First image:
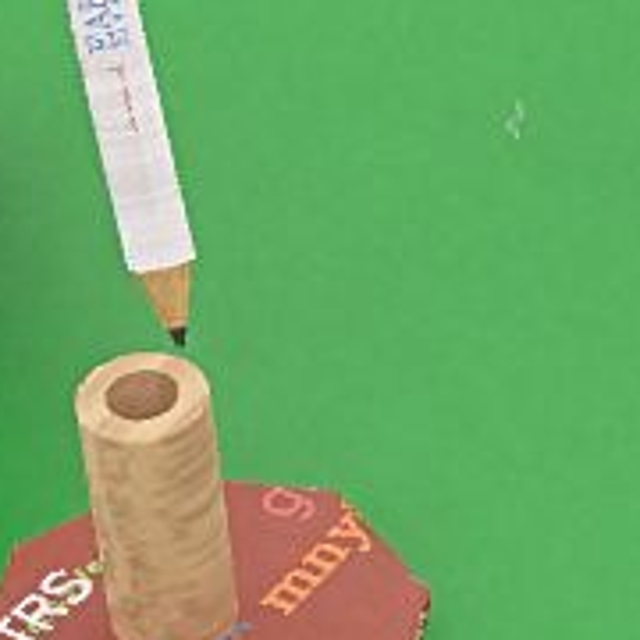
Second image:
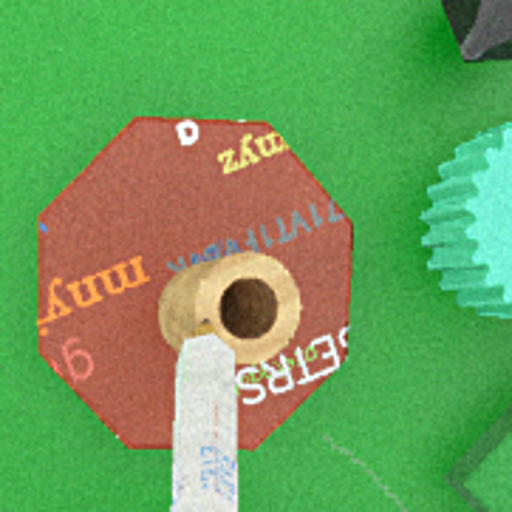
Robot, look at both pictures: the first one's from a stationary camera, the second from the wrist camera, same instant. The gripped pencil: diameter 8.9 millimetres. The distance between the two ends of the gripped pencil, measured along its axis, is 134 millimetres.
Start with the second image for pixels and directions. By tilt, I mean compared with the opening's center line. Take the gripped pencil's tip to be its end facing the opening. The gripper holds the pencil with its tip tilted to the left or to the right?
The tip is tilted to the right.
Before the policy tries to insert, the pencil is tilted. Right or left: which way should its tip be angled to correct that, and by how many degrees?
Left, 9 degrees
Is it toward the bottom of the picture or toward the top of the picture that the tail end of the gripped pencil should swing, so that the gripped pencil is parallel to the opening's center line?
Up
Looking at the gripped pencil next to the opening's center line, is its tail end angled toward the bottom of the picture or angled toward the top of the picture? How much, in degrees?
Down, 30°
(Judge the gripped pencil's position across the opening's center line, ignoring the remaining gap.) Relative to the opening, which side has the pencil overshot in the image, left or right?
Left
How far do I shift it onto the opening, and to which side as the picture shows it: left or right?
7 mm to the right
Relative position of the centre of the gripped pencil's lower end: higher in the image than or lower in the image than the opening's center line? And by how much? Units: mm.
Lower, 2 mm
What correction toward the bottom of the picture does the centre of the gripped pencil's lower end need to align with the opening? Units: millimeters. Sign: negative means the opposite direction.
-2
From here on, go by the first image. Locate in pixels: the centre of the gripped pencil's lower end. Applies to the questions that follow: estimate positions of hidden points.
(181, 347)
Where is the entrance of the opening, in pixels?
(142, 395)
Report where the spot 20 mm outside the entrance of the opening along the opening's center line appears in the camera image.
(124, 275)
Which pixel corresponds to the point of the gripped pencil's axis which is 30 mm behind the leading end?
(127, 116)
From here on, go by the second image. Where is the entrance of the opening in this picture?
(248, 308)
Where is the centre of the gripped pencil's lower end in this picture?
(205, 321)
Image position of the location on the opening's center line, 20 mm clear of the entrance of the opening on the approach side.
(277, 306)
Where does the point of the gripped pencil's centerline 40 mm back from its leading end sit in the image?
(204, 476)
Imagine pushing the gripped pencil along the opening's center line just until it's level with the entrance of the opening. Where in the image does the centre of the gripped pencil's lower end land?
(202, 321)
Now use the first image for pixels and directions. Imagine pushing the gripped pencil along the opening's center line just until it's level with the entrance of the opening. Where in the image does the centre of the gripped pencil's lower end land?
(183, 363)
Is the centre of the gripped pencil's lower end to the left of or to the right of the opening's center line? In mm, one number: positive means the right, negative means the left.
6
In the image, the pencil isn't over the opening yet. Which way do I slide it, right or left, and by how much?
Left, 6 mm
